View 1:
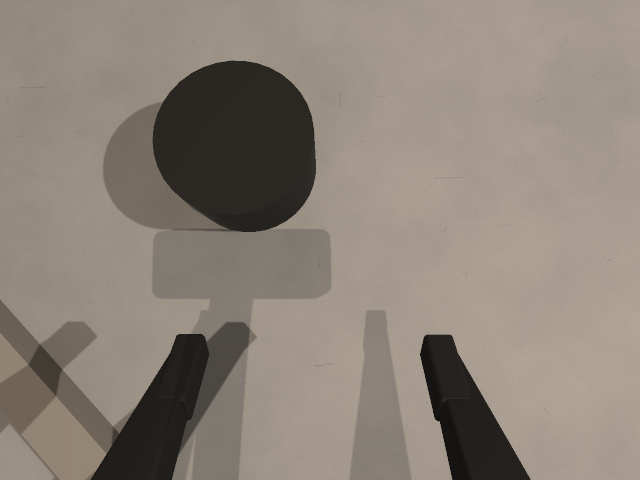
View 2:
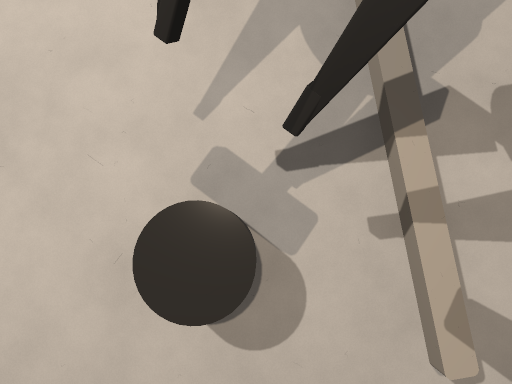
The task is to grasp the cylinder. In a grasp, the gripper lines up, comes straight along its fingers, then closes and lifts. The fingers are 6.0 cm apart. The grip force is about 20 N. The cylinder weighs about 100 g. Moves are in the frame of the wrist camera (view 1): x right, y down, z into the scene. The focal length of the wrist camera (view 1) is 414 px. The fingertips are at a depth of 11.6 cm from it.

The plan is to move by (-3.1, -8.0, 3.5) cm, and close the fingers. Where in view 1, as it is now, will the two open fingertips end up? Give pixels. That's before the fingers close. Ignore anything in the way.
(147, 101) and (311, 100)

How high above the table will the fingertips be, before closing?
4.7 cm

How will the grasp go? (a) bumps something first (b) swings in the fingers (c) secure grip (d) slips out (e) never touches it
e
